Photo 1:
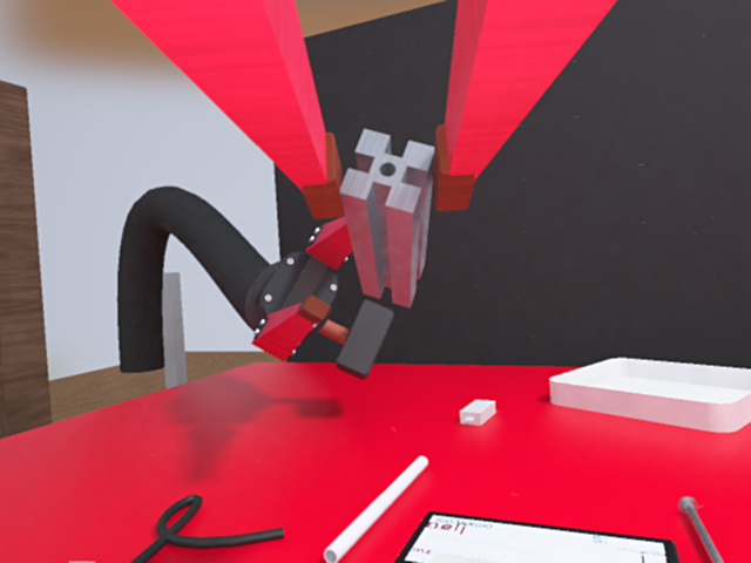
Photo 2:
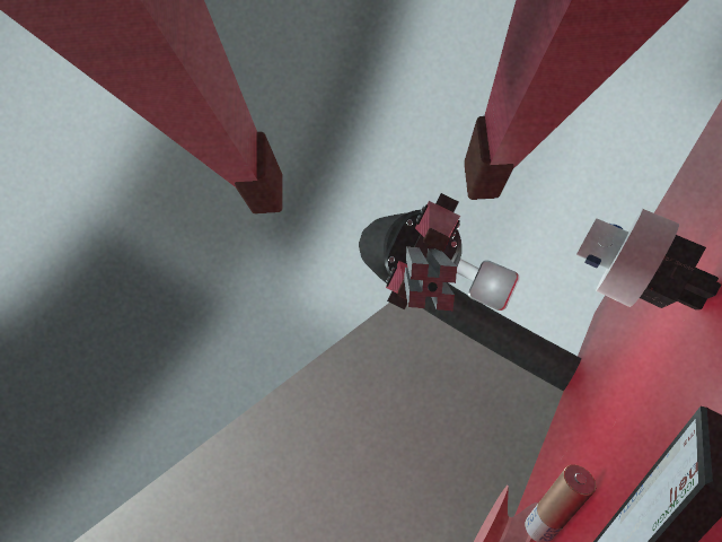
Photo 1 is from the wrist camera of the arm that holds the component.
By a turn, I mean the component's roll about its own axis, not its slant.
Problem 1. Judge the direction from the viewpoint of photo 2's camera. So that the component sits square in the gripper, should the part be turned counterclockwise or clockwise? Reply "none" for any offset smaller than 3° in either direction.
Clockwise
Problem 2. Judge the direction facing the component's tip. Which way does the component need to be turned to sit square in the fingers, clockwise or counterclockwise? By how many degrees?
Clockwise, 21.4°
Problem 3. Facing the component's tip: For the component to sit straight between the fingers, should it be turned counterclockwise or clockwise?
Clockwise
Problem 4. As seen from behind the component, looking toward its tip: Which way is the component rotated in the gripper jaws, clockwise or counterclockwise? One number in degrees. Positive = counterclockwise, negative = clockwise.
-21.4
